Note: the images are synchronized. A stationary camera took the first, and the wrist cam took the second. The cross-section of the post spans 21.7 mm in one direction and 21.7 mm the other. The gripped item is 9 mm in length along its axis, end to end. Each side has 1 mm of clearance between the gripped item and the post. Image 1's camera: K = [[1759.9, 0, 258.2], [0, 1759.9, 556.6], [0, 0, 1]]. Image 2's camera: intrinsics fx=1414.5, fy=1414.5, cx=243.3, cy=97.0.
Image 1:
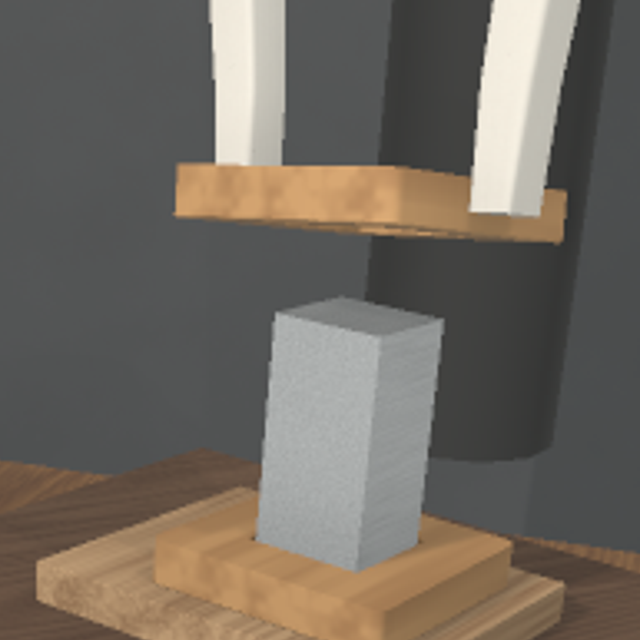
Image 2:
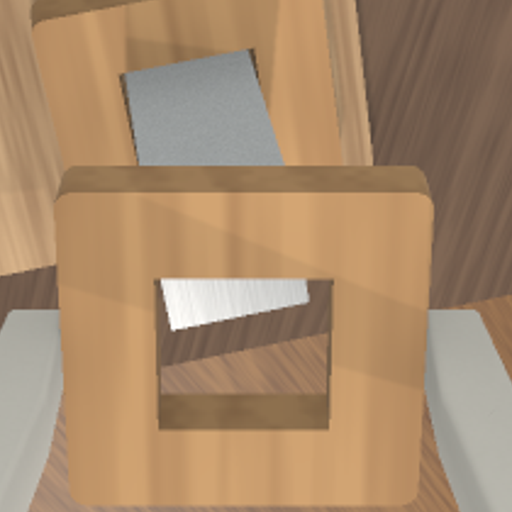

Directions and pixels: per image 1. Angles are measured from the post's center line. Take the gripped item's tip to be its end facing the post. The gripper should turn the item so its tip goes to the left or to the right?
So the tip goes to the left.
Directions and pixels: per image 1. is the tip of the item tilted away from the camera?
no
